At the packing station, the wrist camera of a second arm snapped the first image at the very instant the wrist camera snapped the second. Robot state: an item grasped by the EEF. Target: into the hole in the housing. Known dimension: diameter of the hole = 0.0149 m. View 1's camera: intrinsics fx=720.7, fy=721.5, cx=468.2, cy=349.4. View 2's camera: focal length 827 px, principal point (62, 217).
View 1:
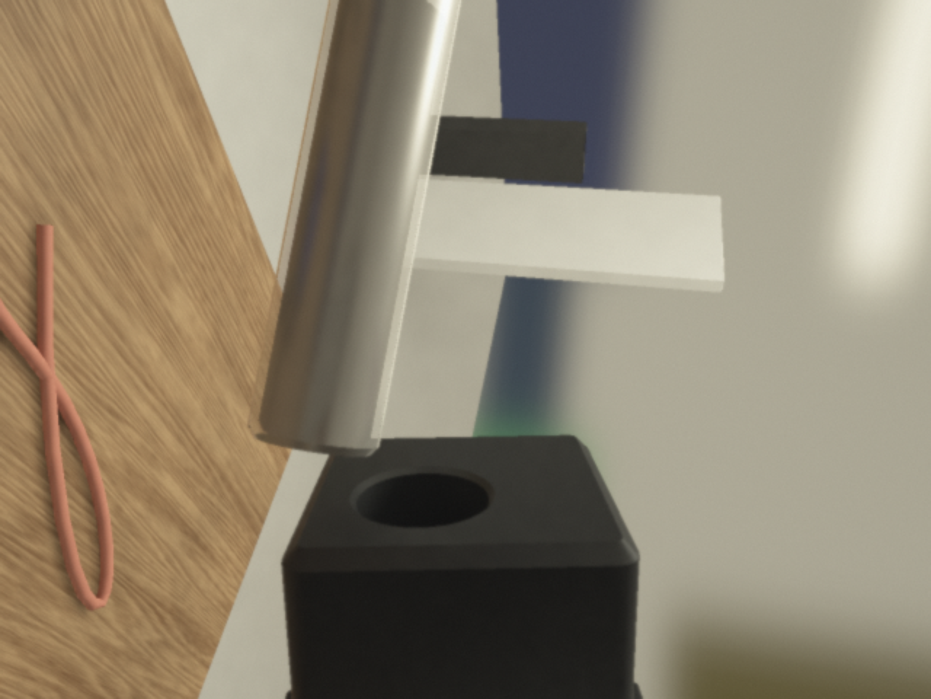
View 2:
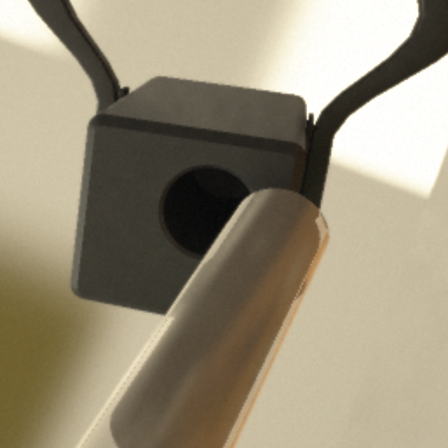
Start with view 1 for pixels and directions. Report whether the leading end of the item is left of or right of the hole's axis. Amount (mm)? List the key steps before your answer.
Tip at (312, 444), hole at (422, 494)
Gap along the axis ≈ 6.8 mm
Pushed straight in, it lands at (316, 502)
Its miss has a component of 106.9 px left
Scale that way ≈ 9.11 px/mm
Offset = 106.9 / 9.11 = 11.7 mm
So: Left, 11.7 mm

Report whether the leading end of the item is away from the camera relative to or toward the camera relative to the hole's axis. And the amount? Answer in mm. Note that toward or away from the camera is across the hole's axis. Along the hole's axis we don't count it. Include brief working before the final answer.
View 1: tip at (312, 444), hole at (422, 494)
View 2: tip at (282, 227), hole at (208, 213)
Let g be the gap along the axis, d the offset away from view 1's camera, and s the offset to the right in view 1
s ≈ -11.7 mm
In view 1 it looks 5.7 mm out along the axis: 0.91 g + 0.41 d + 0.03 s = 5.7
In view 2 it looks -2.2 mm out along the axis: 0.29 g + 0.9 d + 0.34 s = -2.2
Solving: g = 6.7 mm, d = -0.2 mm
So: Toward, 0.2 mm

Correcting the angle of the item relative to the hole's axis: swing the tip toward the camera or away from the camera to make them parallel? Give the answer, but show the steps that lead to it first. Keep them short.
If it were straight, the item would be seen about 70° from end-on
It's seen about 83° from end-on
Its rear end leans 83 - 70 = 13° away from the camera, so its tip points toward the camera
So: Away

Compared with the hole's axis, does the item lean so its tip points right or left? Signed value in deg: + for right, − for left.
-13
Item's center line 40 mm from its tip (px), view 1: (380, 84)
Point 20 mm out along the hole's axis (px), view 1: (417, 318)
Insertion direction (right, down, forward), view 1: [0.01, 0.97, 0.23]
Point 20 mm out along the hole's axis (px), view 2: (192, 251)
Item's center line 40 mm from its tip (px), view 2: (187, 395)
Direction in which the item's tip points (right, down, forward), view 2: [0.47, -0.47, 0.75]
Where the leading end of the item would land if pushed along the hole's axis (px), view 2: (283, 215)

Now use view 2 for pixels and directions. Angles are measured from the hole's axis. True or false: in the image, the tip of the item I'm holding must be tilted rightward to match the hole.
False

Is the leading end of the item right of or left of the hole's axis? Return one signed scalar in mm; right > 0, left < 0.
11.4

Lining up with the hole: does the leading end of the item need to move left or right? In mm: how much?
Left, 11.4 mm
